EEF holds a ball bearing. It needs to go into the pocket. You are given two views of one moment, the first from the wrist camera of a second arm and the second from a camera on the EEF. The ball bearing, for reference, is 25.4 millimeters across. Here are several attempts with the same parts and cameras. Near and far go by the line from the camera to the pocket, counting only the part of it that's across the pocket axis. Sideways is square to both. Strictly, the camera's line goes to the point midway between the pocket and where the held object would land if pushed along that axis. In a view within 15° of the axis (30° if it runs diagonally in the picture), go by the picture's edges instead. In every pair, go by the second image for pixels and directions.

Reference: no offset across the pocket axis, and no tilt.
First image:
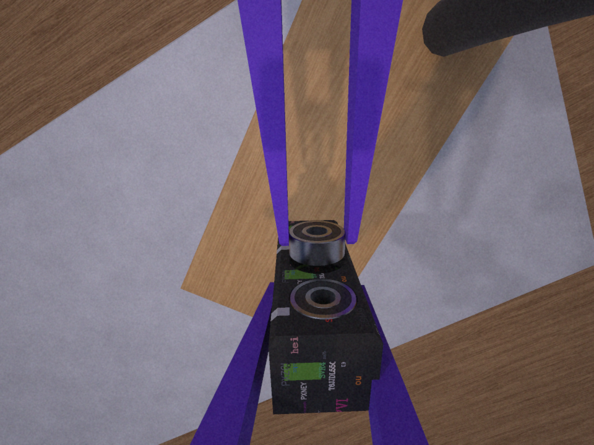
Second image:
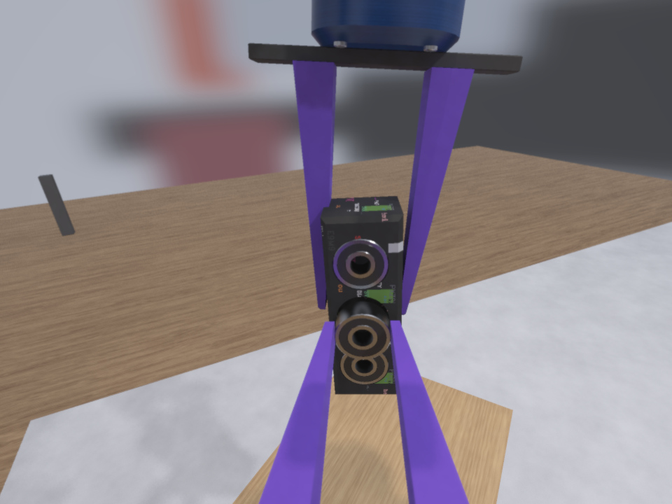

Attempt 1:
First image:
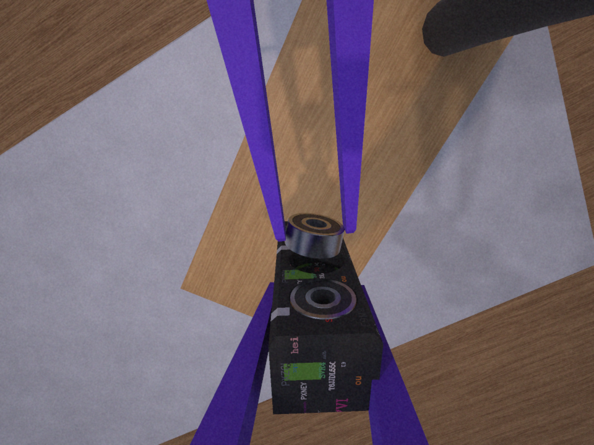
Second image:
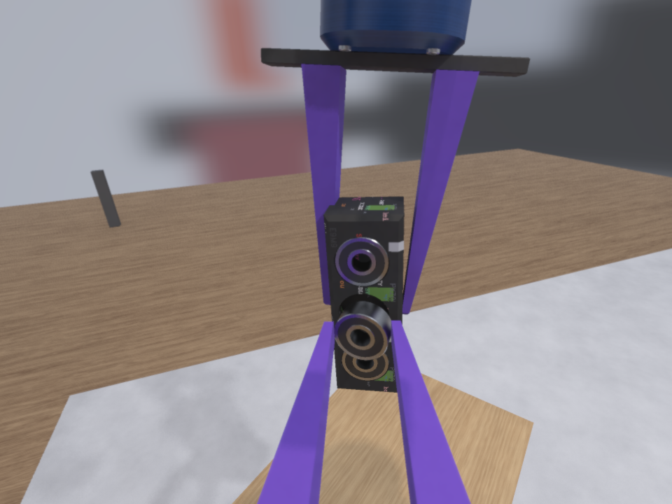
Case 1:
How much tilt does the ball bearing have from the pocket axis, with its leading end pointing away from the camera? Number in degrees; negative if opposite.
-1

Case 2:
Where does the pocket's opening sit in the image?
(363, 316)

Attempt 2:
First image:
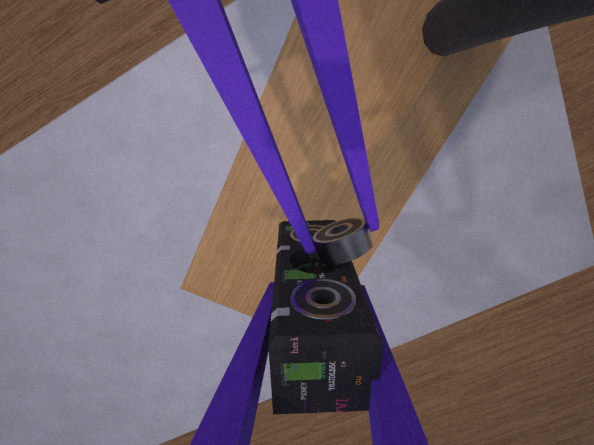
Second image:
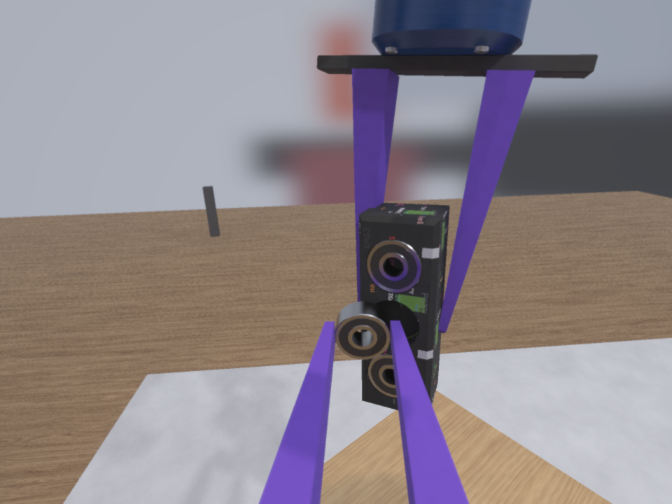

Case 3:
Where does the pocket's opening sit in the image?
(392, 325)

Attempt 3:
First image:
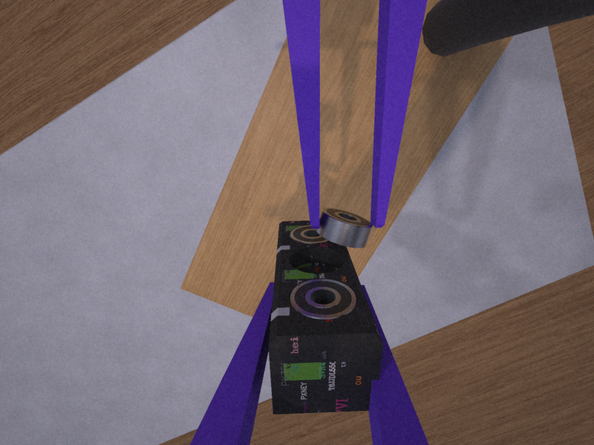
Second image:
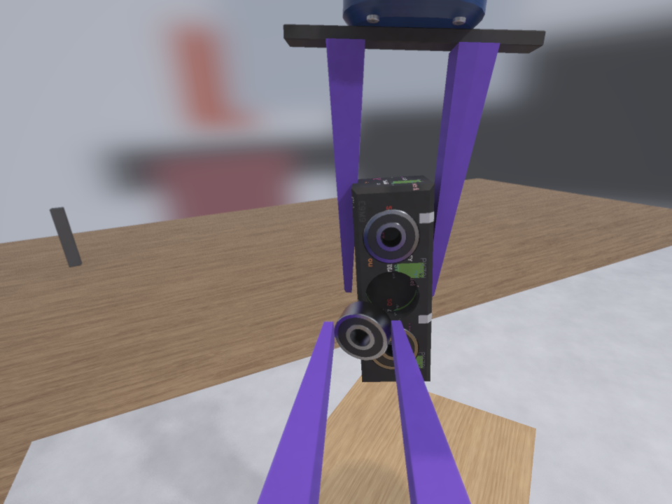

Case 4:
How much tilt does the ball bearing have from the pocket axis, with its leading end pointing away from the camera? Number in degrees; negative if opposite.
-4

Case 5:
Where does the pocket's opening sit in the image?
(392, 296)

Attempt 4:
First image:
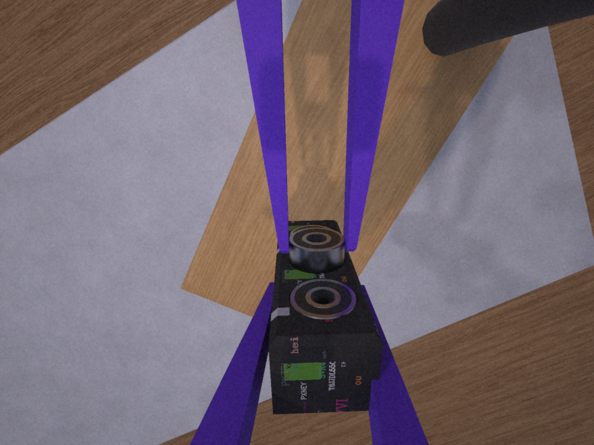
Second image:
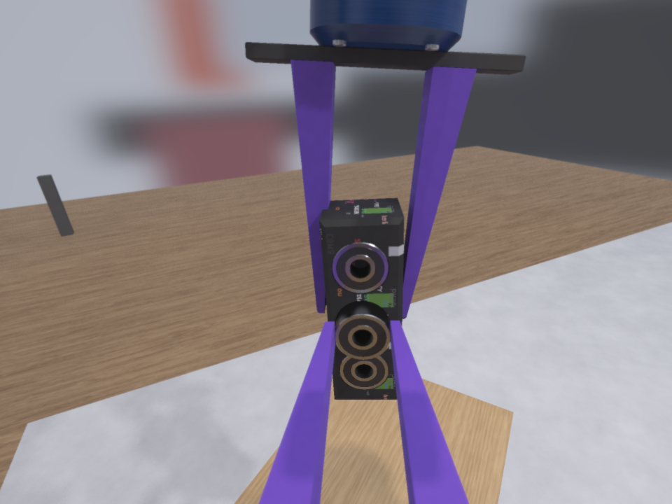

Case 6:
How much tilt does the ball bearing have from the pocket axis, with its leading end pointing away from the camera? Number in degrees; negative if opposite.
0

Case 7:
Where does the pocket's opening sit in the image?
(362, 323)

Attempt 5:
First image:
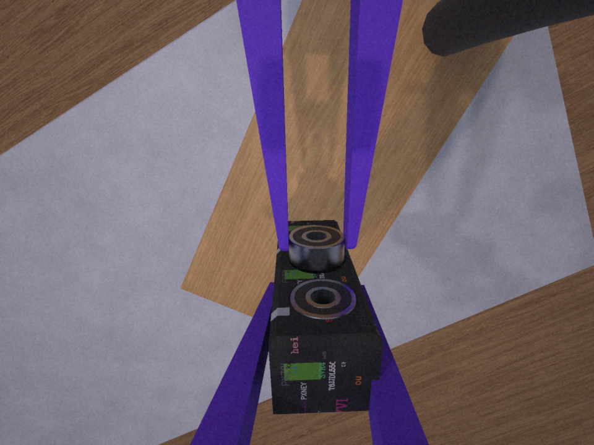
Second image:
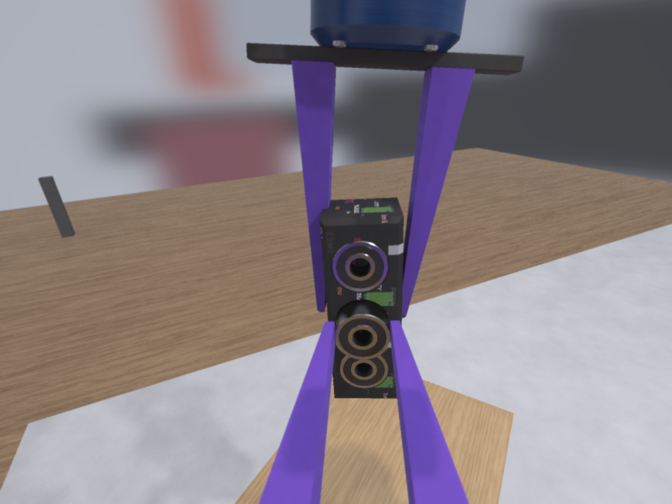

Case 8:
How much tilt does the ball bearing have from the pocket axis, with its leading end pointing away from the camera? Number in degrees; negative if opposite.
0

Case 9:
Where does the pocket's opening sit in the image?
(362, 322)
